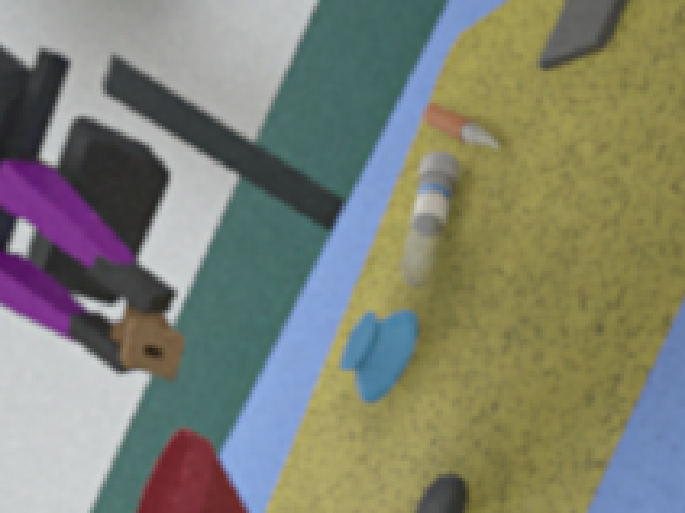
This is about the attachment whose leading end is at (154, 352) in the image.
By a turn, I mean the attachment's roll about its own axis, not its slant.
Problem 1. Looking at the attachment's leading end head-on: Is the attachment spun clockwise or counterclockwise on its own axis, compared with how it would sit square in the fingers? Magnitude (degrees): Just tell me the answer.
Counterclockwise, 8.0°
